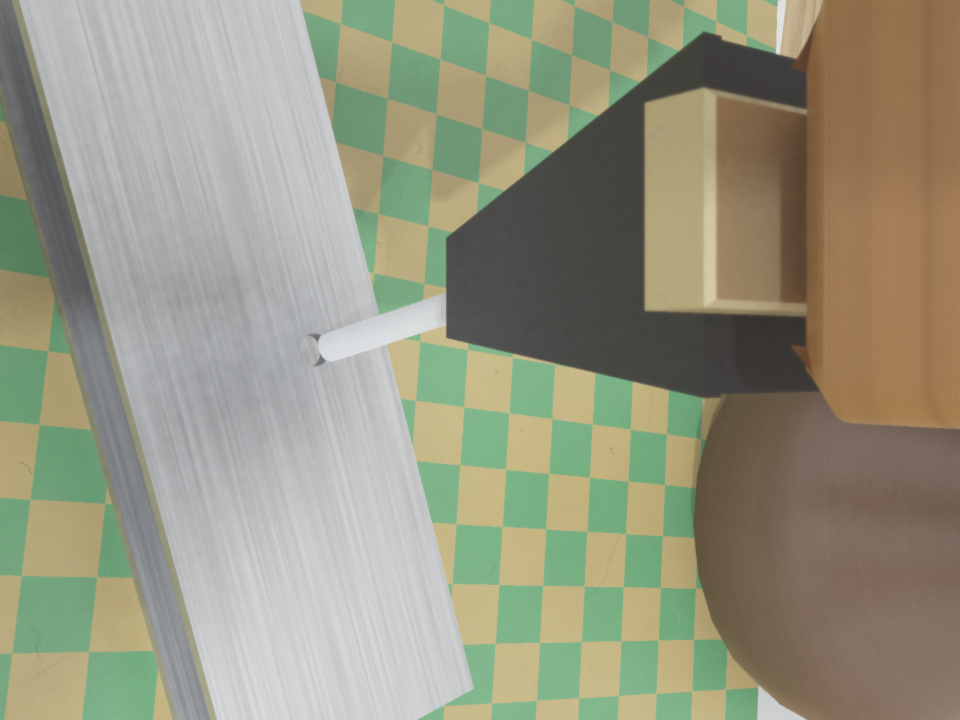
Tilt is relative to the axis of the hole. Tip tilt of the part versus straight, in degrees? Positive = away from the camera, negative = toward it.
-19°
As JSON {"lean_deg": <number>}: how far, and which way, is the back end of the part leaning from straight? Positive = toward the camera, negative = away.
{"lean_deg": -19}
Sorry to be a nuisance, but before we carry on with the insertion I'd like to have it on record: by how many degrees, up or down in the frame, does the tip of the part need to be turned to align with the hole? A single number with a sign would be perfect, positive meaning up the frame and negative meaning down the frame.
+7°
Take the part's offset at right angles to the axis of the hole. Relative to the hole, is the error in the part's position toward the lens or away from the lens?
Away from the lens
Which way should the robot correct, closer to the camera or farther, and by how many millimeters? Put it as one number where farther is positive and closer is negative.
-1.6 mm
